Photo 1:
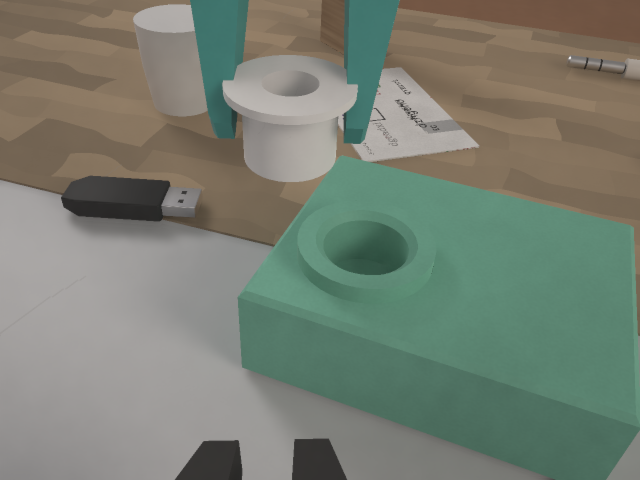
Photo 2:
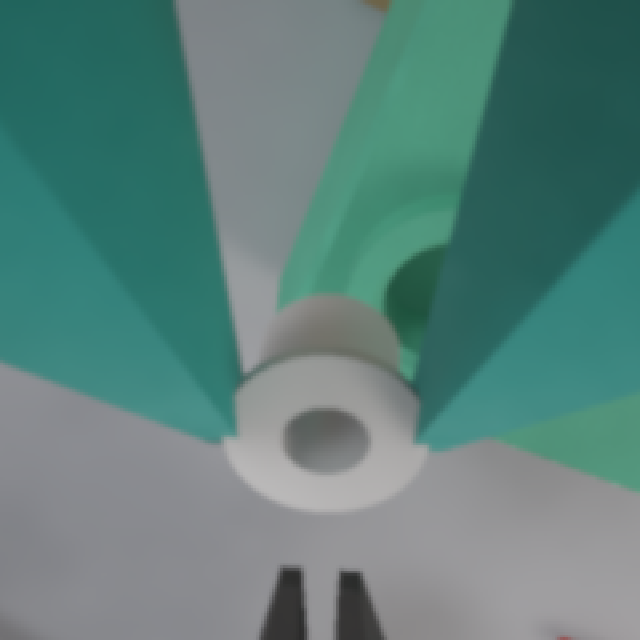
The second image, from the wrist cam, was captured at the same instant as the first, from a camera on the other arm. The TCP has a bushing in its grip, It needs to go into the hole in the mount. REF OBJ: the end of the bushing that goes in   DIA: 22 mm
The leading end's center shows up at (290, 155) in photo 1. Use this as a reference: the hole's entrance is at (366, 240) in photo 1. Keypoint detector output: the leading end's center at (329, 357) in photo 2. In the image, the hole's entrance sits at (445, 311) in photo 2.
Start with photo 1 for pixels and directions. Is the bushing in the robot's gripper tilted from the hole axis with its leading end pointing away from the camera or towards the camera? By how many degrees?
Away, 1°
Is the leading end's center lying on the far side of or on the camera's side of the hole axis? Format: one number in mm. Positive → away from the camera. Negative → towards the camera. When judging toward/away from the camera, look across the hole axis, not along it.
4.1
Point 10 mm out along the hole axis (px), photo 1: (370, 209)
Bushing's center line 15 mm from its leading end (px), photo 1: (290, 98)
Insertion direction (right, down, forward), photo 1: [-0.04, 0.77, 0.63]
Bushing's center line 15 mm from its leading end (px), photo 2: (326, 424)
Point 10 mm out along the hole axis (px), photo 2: (449, 346)
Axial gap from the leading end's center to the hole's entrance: 21.3 mm
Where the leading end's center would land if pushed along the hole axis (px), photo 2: (332, 280)
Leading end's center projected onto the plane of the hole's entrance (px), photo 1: (289, 225)
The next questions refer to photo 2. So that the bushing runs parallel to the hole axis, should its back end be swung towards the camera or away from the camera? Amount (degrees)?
Towards, 1°
